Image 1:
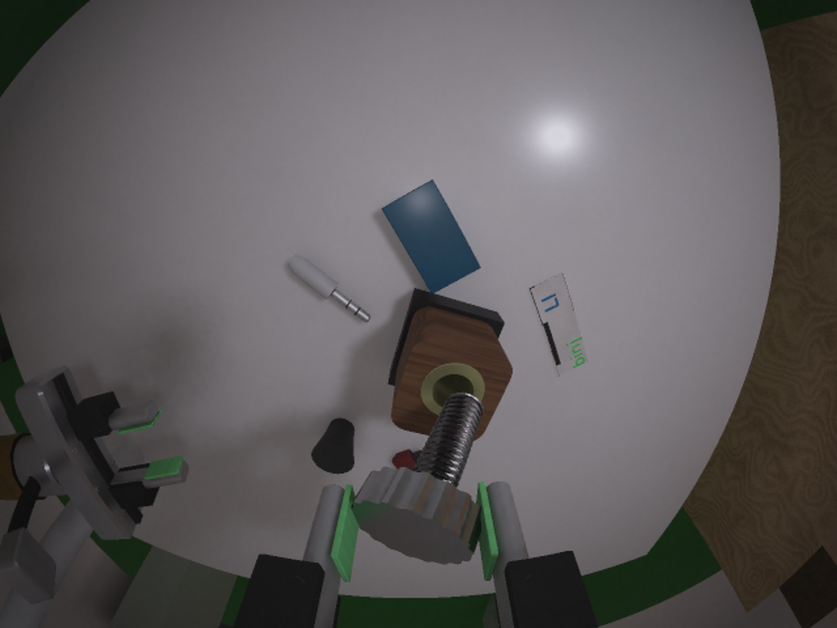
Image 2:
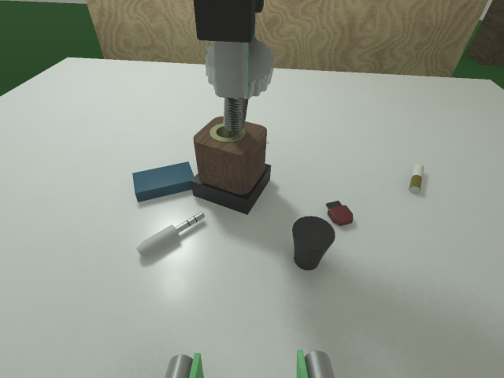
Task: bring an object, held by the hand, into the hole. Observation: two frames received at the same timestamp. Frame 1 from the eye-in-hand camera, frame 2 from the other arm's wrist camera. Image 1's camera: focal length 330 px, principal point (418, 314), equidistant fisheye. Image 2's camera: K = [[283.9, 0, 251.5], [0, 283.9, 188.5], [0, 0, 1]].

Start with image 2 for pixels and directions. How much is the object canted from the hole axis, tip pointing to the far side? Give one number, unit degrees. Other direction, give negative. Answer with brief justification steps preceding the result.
If it were straight, the object would be seen about 60° from end-on
It's seen about 38° from end-on
Its rear end leans 60 - 38 = 22° to the near side, so its tip points to the far side
Answer: 22

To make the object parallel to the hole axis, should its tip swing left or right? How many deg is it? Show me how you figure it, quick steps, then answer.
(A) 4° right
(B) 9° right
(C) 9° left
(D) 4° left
Tip at (234, 124)
30 mm back along its center line: (236, 101)
If it were straight, that would be at (233, 92)
The difference has a component of 2.6 px right
At about 1.19 px/mm, that's 2.6 / 1.19 = 2.2 mm
Its rear end leans asin(2.2 / 30) = 4° that way, so its tip points left
Answer: A

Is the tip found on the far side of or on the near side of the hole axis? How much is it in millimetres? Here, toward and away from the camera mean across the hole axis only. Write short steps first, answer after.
Image 2: tip at (234, 124), hole at (227, 131)
Image 1: tip at (464, 405), hole at (452, 392)
Let g be the gap along the axis, d the offset away from image 2's camera, and s the offset to the right in image 2
s ≈ 6.3 mm
In image 2 it looks 6.5 mm out along the axis: 0.86 g + 0.52 d - 0.01 s = 6.5
In image 1 it looks 4.8 mm across the axis (right is positive): 1.0 d + 0.04 s = 4.8
Solving: g = 4.9 mm, d = 4.5 mm
Answer: 4.5 mm to the far side
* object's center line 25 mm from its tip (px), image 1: (450, 442)
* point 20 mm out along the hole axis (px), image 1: (456, 416)
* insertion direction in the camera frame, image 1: [0.00, -0.34, 0.94]
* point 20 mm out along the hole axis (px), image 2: (226, 111)
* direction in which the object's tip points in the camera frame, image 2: [-0.12, 0.42, 0.90]
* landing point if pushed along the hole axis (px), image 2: (234, 128)
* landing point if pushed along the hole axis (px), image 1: (463, 400)

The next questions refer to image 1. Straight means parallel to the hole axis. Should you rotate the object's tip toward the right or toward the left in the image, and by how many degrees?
Toward the left, 22°

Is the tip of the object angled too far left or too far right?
Too far right

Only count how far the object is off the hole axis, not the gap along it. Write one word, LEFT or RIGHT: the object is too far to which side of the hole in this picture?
RIGHT

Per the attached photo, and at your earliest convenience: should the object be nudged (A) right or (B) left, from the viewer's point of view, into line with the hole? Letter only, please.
B
